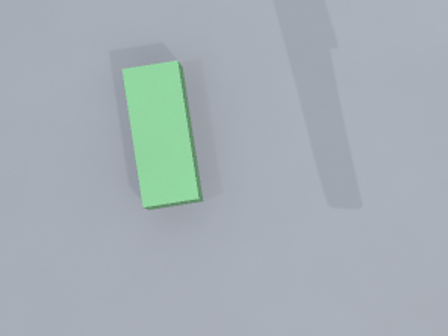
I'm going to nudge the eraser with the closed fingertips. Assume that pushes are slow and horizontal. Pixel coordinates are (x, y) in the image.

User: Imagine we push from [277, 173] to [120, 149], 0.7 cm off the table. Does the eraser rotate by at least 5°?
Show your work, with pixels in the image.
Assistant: In the image, it goes mostly left.
The center of mass is at [163, 136].
The push's line passes below the center of mass.
Pushing left, below the center of mass, turns it clockwise.
Answer: Yes
